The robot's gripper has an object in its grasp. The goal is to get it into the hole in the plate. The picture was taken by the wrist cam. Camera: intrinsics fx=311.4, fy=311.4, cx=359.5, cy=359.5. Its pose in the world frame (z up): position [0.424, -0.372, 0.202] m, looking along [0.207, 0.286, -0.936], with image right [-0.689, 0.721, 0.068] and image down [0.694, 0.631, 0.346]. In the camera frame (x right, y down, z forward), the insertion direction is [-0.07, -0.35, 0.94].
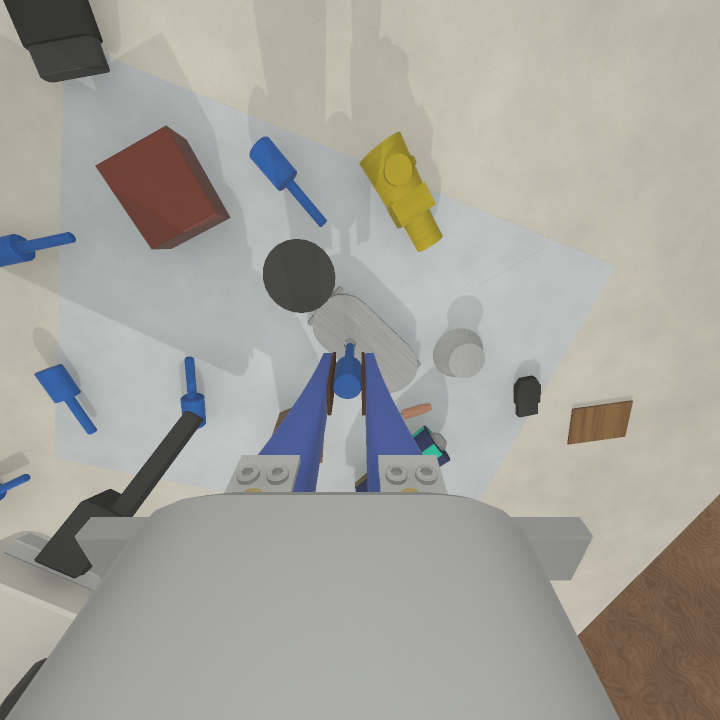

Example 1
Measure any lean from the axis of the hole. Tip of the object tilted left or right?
Right
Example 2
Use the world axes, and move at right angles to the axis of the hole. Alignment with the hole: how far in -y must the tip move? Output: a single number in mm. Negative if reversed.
1
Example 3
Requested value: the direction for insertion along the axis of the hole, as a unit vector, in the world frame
[0.00, 0.00, -1.00]
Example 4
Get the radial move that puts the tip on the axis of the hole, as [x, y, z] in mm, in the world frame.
[-0.9, -0.9, 0.0]
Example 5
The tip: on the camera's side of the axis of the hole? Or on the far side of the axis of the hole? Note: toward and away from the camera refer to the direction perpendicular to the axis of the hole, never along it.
Far side
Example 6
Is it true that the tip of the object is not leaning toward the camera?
No
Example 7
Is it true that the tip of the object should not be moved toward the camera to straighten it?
Yes
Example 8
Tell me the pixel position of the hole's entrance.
[349, 343]
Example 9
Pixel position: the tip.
[350, 346]
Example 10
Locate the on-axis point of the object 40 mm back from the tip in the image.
[347, 378]
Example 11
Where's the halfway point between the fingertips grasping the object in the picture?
[348, 363]
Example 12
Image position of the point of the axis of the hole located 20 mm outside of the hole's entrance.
[351, 354]
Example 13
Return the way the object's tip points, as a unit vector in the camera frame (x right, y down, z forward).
[0.00, -0.44, 0.90]
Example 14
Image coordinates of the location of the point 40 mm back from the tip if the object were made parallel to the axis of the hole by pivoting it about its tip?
[353, 370]
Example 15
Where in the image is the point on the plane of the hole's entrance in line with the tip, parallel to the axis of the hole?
[350, 345]
